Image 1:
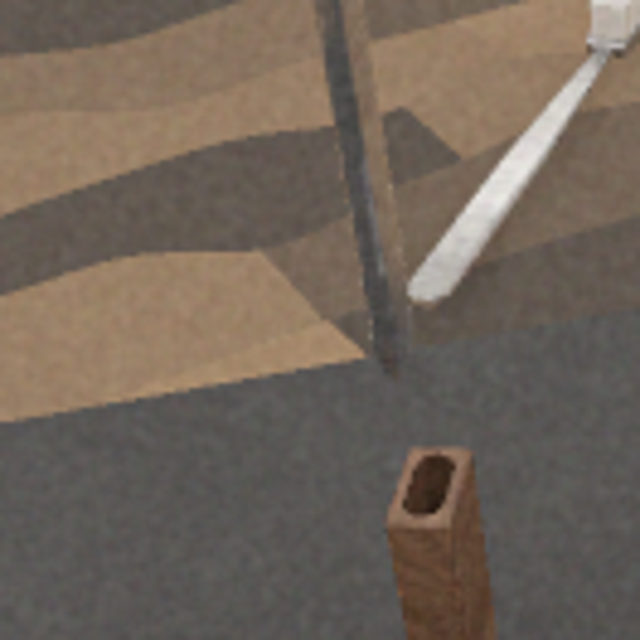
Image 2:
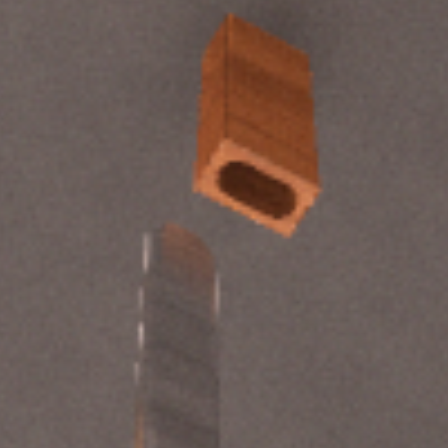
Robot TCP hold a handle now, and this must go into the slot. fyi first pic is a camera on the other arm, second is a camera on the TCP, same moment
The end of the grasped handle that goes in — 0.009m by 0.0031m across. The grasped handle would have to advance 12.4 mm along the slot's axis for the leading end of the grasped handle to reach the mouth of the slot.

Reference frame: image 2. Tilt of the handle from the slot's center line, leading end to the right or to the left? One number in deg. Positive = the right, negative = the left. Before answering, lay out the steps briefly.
Leading end at [180, 235]
30 mm back along its center line: [178, 380]
If it were straight, that would be at [169, 379]
The difference has a component of 8.7 px to the right
At about 9.88 px/mm, that's 8.7 / 9.88 = 0.9 mm
Its back end leans asin(0.9 / 30) = 2° that way, so its leading end points to the left
Answer: -2

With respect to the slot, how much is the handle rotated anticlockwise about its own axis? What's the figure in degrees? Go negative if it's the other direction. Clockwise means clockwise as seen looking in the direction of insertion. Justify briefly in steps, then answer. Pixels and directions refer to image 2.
Across its leading end, its midline runs from [160, 225] to [200, 244]
Matched to the slot, that would run from [160, 225] to [200, 244]
So it's rolled about 0°
Answer: 0

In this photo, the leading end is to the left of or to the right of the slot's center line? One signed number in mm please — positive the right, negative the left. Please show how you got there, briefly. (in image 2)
Leading end at [180, 235], slot at [257, 190]
Gap along the axis ≈ 12.4 mm
Pushed straight in, it lands at [184, 186]
Its miss has a component of 72.7 px to the left
Scale that way ≈ 8.0 px/mm
Offset = 72.7 / 8.0 = 9.1 mm
Answer: -9.1

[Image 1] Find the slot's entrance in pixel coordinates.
[429, 484]

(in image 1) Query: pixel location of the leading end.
[399, 366]

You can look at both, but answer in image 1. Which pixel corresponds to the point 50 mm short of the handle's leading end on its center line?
[338, 10]

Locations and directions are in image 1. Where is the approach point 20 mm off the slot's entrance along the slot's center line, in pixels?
[409, 363]

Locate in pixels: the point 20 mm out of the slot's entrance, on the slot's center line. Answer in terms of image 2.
[258, 271]

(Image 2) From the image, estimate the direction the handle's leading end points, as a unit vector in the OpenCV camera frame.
[-0.01, -0.42, 0.91]

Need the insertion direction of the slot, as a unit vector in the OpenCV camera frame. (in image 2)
[0.02, -0.42, 0.91]

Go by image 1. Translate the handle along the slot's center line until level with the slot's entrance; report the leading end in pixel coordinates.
[411, 439]

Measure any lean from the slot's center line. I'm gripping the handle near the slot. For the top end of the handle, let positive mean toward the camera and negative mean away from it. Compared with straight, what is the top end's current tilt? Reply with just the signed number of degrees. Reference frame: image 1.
2
